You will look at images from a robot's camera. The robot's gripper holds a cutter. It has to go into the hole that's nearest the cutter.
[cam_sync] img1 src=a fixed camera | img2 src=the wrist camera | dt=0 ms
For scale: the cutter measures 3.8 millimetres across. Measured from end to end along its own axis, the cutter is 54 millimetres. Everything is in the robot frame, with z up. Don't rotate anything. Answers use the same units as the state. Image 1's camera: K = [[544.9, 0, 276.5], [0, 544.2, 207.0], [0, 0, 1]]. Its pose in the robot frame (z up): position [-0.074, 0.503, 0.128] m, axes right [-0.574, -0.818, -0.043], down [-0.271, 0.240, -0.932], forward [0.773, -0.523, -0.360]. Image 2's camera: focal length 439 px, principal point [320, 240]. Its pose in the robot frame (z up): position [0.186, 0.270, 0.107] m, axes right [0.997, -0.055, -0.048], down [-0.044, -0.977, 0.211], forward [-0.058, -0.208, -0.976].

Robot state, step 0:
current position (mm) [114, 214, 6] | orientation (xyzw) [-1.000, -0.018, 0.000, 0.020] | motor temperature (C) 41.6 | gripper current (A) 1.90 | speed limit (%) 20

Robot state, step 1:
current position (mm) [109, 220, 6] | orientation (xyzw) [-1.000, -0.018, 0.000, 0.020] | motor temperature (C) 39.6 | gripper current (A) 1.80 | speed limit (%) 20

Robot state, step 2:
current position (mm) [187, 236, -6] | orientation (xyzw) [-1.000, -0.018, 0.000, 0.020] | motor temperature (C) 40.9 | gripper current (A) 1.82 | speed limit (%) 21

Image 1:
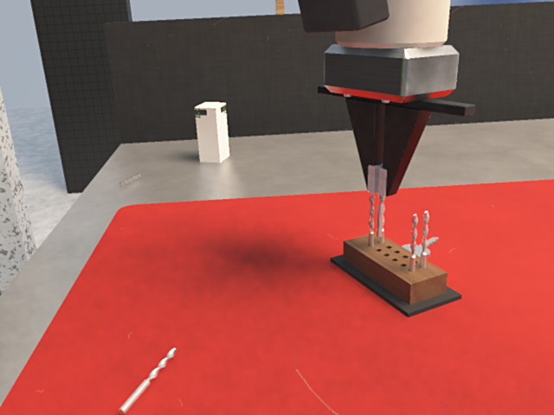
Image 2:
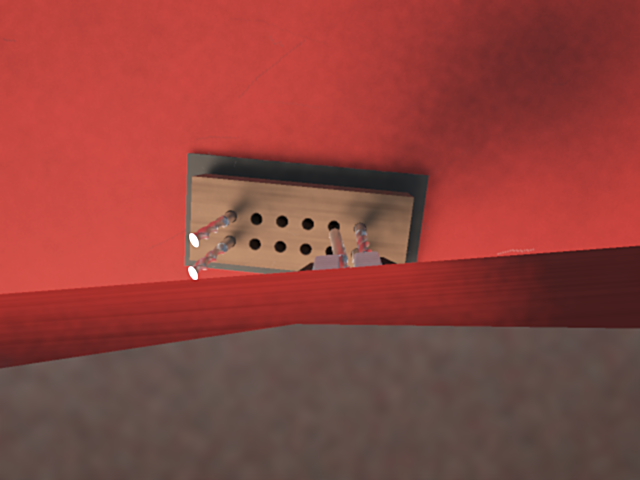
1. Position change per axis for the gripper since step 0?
[73, 22, -12]
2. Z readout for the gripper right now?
-6
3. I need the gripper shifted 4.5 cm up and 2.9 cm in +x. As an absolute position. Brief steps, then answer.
Now at [187, 236, -6]
Move by [29, 0, 45]
x: 187 + 29 = 216
y: 236 + 0 = 236
z: -6 + 45 = 39
Answer: [216, 236, 39]
